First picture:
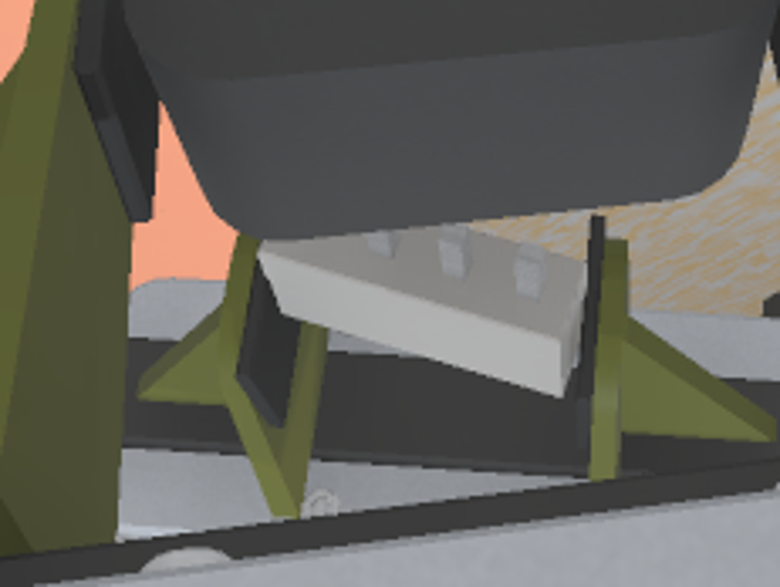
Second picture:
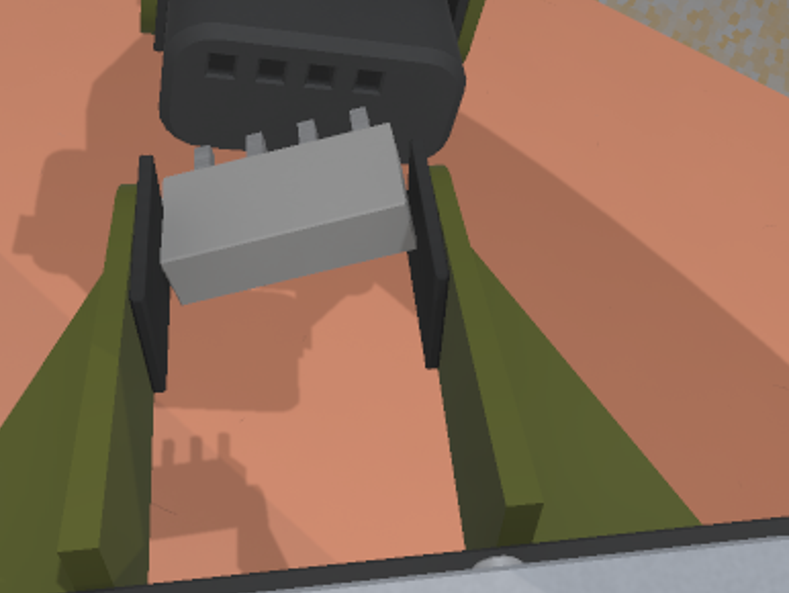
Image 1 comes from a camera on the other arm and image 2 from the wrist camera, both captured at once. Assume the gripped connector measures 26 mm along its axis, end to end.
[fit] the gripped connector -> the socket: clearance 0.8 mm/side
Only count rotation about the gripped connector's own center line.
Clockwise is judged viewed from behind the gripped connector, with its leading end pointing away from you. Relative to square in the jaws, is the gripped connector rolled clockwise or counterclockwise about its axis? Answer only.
Counterclockwise
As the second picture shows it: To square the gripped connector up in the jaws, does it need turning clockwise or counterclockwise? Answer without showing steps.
Clockwise
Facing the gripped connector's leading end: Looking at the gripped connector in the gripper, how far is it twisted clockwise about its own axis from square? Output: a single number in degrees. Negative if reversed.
13
